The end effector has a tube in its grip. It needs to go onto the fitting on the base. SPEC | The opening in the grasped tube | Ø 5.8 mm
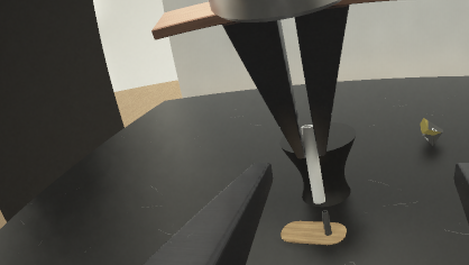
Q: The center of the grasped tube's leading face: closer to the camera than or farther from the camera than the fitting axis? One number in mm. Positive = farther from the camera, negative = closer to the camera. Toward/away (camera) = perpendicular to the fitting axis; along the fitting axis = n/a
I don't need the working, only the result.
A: 5.6
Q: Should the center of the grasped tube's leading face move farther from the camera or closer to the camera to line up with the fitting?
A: closer
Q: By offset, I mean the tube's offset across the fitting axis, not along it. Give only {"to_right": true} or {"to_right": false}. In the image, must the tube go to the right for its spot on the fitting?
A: {"to_right": true}
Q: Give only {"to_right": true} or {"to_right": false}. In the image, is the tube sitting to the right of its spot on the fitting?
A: {"to_right": false}
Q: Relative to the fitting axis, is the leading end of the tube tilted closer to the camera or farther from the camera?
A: closer
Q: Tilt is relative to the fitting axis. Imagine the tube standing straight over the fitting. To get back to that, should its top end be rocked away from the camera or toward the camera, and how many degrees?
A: Toward the camera, 8 degrees.
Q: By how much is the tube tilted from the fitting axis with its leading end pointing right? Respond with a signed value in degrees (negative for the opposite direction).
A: 0
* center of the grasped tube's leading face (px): (319, 201)
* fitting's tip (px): (324, 211)
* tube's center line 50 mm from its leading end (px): (308, 132)
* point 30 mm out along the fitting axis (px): (318, 174)
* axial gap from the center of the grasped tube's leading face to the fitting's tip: 5.5 mm
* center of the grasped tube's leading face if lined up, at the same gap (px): (323, 205)
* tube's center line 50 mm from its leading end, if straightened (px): (308, 135)
